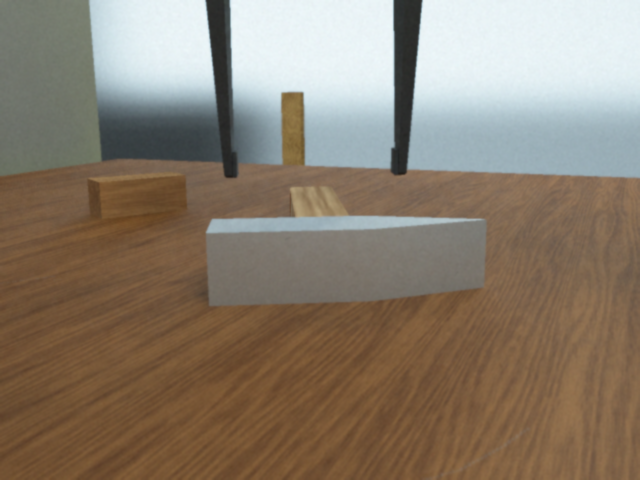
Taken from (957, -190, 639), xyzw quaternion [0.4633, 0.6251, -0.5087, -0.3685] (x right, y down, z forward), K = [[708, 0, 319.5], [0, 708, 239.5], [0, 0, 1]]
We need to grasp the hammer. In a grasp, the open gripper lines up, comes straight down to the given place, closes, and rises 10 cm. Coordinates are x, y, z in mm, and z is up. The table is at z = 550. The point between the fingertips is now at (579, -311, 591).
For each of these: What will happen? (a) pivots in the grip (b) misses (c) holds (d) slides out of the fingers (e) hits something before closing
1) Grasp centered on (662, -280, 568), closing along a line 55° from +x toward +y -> c
